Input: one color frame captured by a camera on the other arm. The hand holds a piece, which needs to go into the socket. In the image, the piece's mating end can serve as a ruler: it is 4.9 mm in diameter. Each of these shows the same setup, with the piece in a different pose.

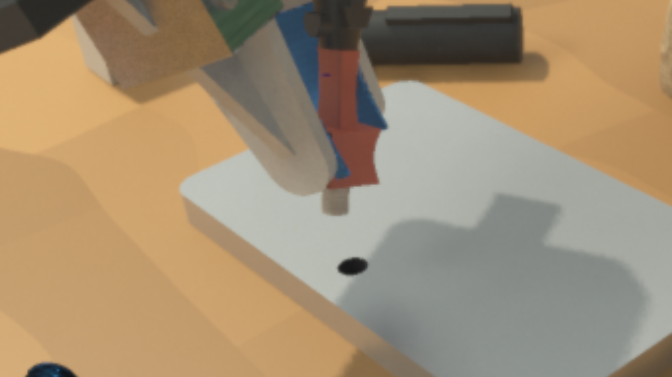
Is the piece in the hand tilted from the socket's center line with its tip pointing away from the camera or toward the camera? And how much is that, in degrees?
toward, 18°
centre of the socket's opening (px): (352, 266)
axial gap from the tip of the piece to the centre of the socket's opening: 15 mm

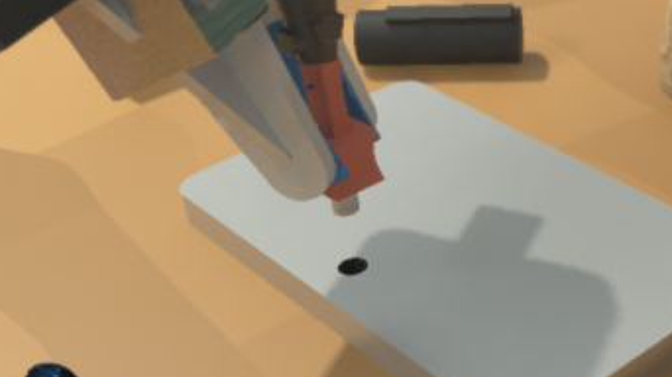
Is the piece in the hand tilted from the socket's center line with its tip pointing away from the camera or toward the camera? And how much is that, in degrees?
toward, 4°
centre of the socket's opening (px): (352, 266)
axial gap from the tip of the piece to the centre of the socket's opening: 16 mm

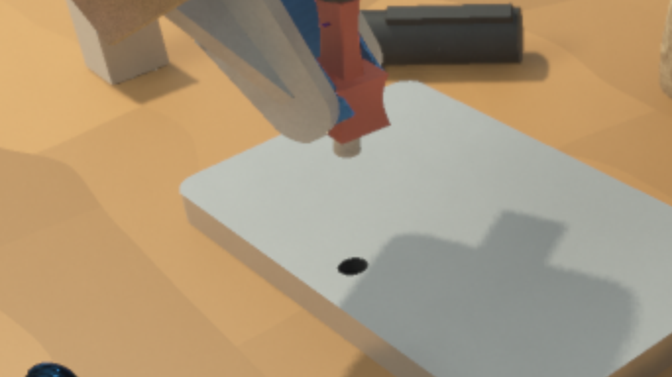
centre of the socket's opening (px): (352, 266)
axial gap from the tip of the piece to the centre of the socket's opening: 26 mm
